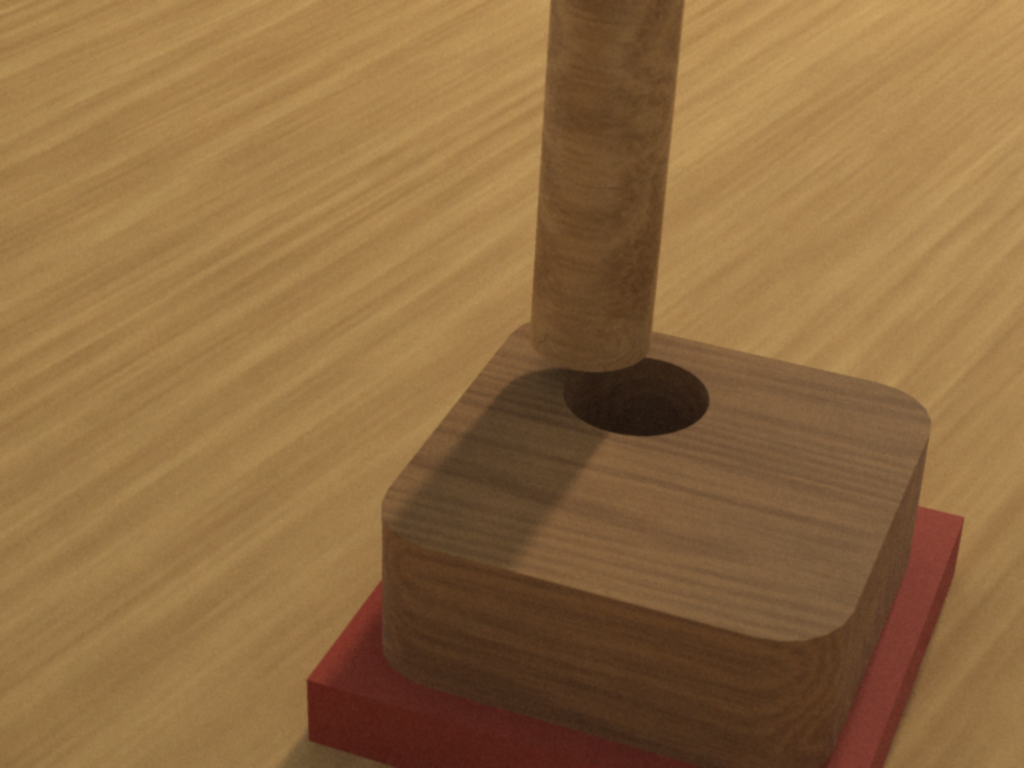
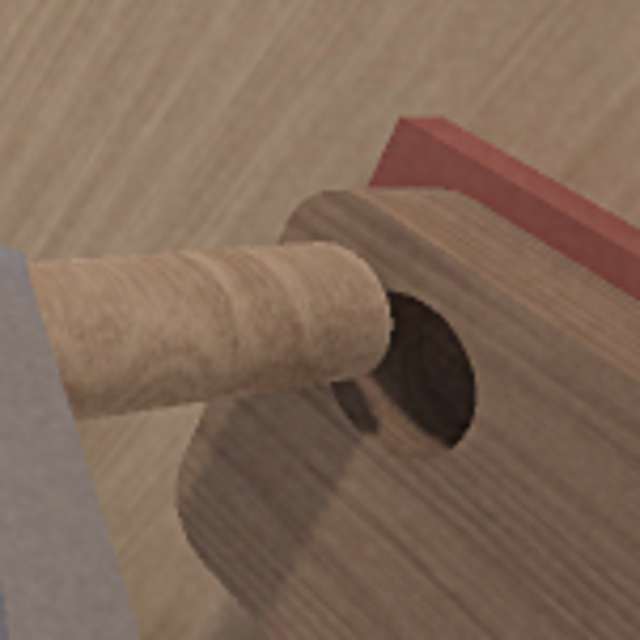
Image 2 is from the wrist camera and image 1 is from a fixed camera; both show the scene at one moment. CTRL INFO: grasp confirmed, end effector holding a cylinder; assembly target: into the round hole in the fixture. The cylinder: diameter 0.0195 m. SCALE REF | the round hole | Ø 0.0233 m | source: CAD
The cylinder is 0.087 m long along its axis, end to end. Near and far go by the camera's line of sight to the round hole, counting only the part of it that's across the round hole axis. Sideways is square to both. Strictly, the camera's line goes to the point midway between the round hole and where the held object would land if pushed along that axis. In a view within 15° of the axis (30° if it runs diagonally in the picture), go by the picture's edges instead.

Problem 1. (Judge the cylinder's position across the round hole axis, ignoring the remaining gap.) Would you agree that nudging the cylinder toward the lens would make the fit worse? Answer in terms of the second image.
No

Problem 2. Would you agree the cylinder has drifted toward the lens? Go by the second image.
No

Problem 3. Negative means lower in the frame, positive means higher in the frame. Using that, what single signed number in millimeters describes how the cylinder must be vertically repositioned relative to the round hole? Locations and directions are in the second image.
-9.6 mm

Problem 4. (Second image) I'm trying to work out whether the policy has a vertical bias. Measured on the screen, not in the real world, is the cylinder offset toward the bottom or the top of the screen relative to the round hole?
Top

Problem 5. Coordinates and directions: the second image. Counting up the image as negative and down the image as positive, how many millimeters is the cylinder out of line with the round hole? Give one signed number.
-9.6 mm
